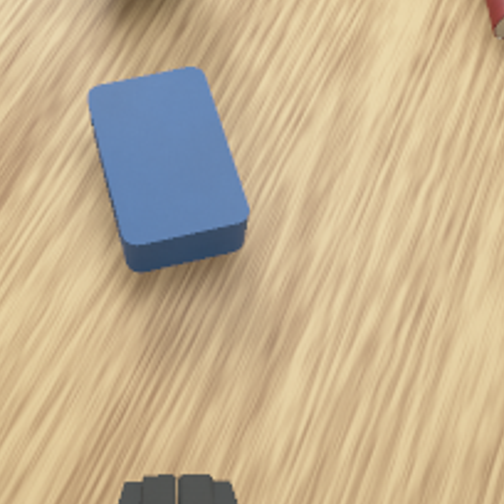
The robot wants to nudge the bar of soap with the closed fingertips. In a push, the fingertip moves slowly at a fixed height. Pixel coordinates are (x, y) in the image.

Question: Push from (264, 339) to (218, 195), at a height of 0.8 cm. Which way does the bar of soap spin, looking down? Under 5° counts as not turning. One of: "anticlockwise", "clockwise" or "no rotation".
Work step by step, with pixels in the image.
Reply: In the image, it goes mostly up.
The center of mass is at (166, 168). Projected to the push's height, it's at (166, 174).
The push's line passes right of the center of mass.
Pushing up, right of the center of mass, turns it counterclockwise.
Answer: anticlockwise
